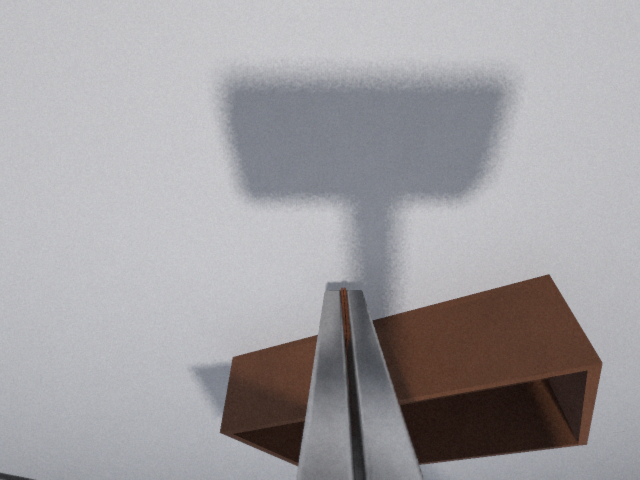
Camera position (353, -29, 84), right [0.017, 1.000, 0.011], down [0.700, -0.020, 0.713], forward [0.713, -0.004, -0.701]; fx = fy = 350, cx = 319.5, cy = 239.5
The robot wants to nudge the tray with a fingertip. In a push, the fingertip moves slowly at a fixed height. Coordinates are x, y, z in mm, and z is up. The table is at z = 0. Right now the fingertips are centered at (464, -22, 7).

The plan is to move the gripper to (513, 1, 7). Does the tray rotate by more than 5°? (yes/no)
no
